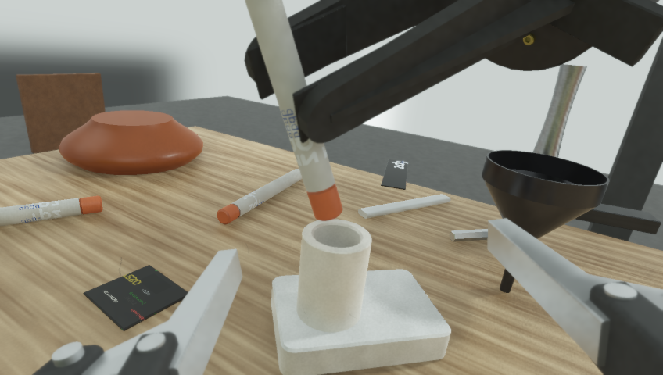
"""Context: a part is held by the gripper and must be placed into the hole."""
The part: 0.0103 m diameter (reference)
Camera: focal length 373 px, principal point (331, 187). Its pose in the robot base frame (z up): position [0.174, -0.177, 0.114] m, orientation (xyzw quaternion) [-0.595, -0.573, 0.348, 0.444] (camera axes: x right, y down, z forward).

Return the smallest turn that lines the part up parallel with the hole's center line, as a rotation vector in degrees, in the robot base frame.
[-21, 3, 0]

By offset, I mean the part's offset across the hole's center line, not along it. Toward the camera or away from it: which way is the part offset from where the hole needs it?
Toward

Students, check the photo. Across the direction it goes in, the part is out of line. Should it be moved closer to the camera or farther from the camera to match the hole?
Farther

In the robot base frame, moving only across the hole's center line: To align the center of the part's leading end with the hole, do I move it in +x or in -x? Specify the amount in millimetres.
2.8 mm -x

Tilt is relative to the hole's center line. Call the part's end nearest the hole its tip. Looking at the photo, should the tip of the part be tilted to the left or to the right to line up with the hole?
To the left.

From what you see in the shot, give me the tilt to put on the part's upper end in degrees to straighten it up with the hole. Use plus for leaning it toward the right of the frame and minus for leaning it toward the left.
21°

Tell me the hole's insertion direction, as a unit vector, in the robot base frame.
[0.00, 0.00, -1.00]

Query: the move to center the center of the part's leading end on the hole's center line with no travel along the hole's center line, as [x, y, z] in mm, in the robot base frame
[-2.8, 4.0, 0.0]

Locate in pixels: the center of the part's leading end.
(329, 215)

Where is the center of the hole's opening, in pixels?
(337, 234)

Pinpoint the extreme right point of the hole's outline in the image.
(360, 236)

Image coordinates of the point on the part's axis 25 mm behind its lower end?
(309, 148)

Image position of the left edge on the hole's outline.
(313, 231)

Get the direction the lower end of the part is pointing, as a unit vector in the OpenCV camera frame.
[0.27, 0.90, 0.34]

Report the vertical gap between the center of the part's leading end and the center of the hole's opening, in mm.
9.0

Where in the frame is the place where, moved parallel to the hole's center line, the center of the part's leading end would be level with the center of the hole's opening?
(327, 237)

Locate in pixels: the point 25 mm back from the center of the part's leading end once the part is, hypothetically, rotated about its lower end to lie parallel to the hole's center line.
(336, 146)
